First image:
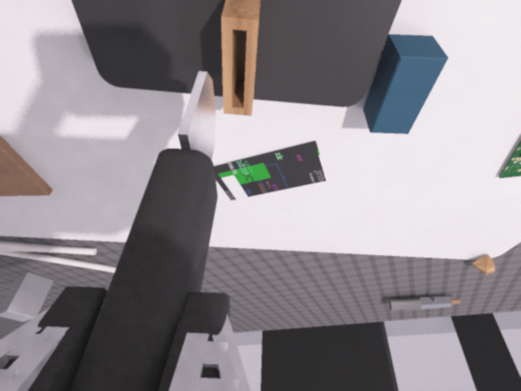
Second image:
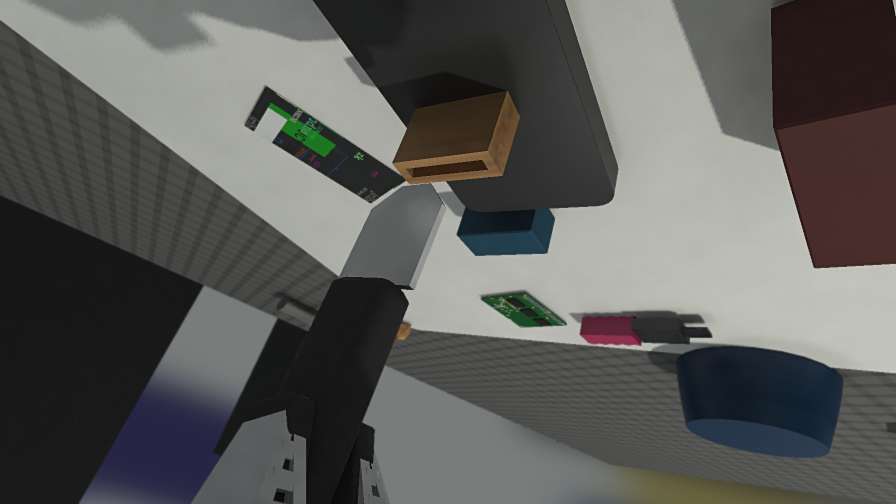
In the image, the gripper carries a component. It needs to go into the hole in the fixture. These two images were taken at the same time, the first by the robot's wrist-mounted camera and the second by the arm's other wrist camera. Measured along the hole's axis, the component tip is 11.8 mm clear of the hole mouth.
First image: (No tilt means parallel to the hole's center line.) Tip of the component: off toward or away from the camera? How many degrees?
Toward, 2°

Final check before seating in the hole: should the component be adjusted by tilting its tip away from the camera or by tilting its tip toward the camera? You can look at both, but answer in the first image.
It should be adjusted by tilting its tip 2° away from the camera.

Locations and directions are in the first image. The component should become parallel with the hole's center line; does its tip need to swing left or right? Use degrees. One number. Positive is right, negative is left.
-1

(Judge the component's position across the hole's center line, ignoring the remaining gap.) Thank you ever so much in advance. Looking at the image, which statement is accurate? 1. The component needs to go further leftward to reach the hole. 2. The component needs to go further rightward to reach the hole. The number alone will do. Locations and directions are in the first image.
2

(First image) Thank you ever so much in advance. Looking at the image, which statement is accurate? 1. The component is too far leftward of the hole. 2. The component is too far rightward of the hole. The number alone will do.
1

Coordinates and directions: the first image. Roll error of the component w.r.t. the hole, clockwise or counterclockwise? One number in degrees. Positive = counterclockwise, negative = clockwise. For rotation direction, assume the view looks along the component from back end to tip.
3

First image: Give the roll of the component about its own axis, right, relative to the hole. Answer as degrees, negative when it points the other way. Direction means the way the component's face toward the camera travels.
-3

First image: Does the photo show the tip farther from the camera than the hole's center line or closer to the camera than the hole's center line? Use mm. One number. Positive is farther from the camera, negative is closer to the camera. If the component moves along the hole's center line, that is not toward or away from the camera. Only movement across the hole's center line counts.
3

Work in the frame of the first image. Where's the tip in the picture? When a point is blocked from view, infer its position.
[212, 95]

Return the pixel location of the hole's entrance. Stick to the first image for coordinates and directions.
[238, 73]

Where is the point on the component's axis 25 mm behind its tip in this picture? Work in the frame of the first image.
[197, 152]

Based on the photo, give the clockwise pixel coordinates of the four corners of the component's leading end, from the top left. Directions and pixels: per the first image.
[208, 80], [212, 80], [215, 109], [212, 108]

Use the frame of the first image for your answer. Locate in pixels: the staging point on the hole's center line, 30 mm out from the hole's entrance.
[229, 132]

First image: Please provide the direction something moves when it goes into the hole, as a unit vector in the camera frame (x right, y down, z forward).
[0.03, -0.79, 0.62]

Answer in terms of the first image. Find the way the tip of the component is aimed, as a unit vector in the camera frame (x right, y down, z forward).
[0.06, -0.80, 0.60]

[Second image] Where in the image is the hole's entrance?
[445, 169]

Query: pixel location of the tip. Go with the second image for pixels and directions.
[417, 185]

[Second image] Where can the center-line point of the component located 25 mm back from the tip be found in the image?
[383, 261]

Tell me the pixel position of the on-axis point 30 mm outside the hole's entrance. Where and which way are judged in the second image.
[413, 254]

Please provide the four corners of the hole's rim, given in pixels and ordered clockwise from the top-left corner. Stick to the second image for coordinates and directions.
[405, 168], [482, 159], [488, 169], [412, 177]

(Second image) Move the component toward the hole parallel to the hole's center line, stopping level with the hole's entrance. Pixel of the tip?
[429, 153]

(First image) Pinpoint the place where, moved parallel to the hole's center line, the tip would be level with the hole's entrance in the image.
[217, 74]

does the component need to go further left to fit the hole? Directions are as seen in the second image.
no

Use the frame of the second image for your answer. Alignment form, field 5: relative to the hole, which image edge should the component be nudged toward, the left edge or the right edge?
Right edge
